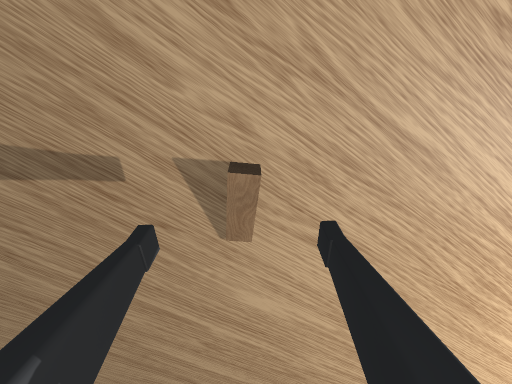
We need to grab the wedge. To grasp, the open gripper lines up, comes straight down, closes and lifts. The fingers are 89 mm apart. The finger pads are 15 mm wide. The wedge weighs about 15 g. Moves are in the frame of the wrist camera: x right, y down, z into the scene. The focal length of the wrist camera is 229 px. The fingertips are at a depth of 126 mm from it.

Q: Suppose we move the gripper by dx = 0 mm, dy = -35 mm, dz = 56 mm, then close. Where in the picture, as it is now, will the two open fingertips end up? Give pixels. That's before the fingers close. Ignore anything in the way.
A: [187, 178] and [299, 176]

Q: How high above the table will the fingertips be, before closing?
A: 7 mm

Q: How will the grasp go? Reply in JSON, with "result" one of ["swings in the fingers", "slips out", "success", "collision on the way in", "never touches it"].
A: {"result": "success"}
